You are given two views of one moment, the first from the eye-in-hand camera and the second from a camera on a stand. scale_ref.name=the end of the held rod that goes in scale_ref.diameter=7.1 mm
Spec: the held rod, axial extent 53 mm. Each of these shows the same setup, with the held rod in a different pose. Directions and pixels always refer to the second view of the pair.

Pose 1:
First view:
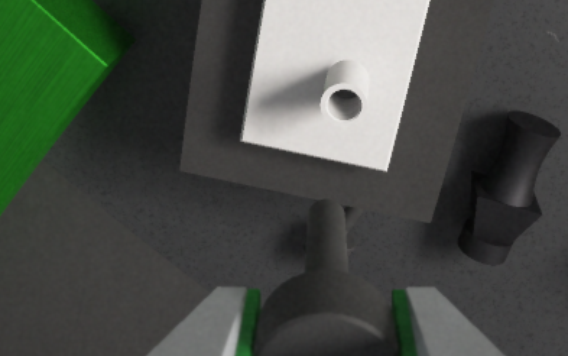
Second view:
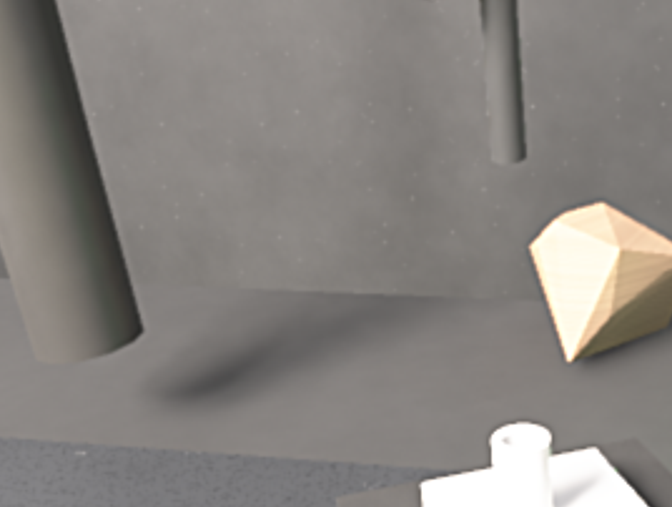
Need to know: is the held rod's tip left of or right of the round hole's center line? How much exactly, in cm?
0.07 cm right

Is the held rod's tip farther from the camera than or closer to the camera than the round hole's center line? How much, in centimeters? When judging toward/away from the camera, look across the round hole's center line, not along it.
0.15 cm closer

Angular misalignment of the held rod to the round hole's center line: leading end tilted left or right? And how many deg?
1° right

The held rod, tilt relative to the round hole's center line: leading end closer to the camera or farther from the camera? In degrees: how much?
7° farther
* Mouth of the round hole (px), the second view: (521, 438)
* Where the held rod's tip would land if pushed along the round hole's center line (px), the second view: (524, 441)
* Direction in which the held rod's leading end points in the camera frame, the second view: [0.10, 0.86, 0.50]

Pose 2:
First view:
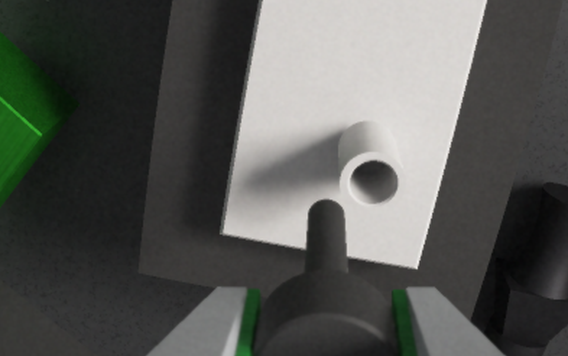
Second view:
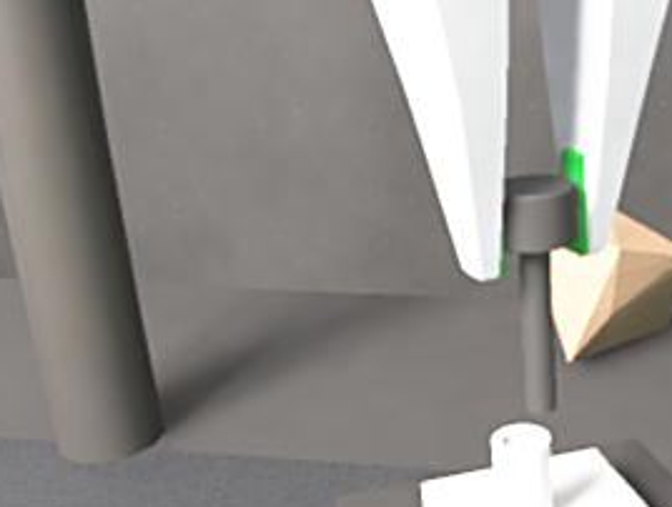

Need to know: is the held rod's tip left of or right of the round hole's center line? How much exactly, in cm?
0.51 cm right

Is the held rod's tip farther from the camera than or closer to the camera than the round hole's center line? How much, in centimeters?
0.91 cm farther

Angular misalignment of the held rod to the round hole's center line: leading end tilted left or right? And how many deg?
0°

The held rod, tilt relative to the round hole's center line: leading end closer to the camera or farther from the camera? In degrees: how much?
0°
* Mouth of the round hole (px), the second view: (521, 438)
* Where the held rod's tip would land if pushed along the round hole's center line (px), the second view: (542, 419)
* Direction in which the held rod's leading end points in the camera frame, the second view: [0.08, 0.92, 0.39]

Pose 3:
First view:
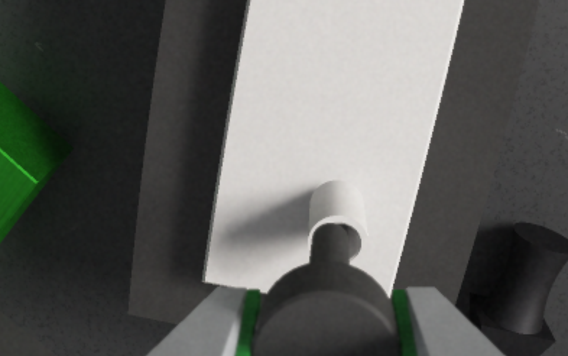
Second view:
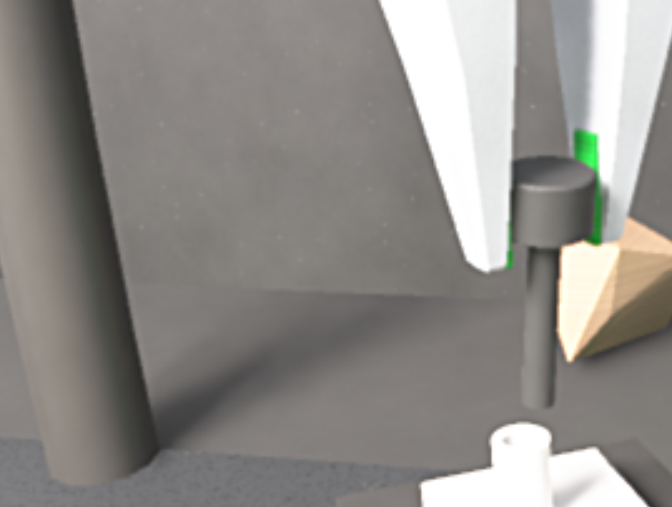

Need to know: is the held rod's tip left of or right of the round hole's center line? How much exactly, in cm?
0.43 cm right

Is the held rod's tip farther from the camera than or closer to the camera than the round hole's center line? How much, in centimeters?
0.42 cm closer

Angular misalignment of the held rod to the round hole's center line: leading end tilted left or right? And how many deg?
4° left

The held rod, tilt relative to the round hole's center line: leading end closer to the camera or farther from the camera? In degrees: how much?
6° farther
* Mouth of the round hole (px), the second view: (521, 438)
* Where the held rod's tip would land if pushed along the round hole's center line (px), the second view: (540, 446)
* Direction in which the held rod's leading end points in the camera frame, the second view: [0.01, 0.87, 0.49]

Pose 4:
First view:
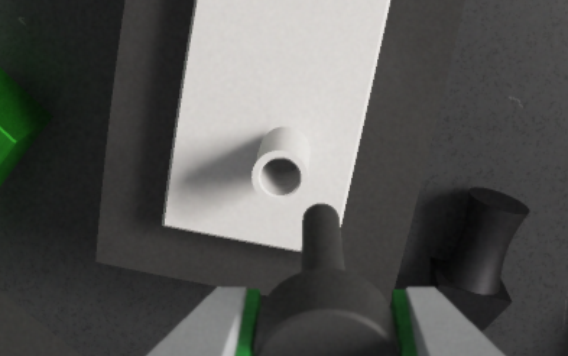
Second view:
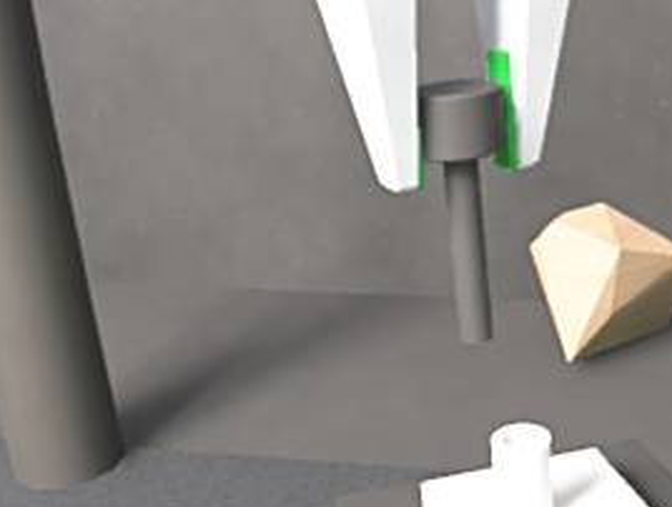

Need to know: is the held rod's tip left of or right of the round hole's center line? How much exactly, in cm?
0.82 cm left

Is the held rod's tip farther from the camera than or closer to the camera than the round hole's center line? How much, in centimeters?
0.47 cm closer

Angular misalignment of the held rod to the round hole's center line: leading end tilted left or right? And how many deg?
1° right

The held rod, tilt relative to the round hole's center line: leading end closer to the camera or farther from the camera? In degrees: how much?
0°
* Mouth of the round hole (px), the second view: (521, 438)
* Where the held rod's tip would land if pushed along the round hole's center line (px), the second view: (484, 450)
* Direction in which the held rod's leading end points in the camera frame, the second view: [0.10, 0.91, 0.39]

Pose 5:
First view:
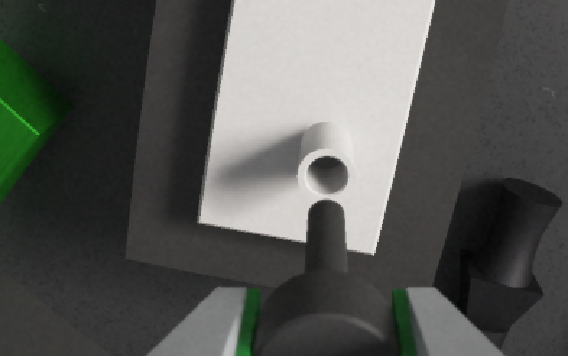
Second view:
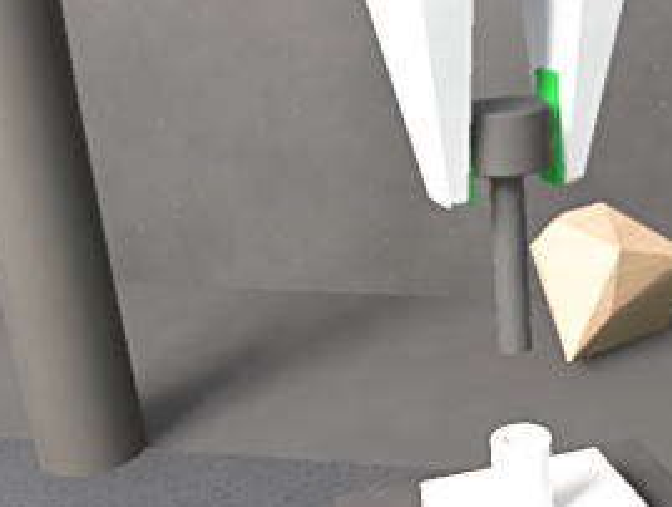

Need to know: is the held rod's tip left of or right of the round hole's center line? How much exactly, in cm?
0.00 cm

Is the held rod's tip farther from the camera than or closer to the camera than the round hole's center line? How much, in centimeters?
0.00 cm

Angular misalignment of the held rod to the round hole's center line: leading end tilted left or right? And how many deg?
0°

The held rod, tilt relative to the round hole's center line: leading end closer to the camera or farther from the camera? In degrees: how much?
0°
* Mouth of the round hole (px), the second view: (521, 438)
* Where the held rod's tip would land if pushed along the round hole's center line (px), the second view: (521, 438)
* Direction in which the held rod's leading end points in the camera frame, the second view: [0.08, 0.92, 0.39]
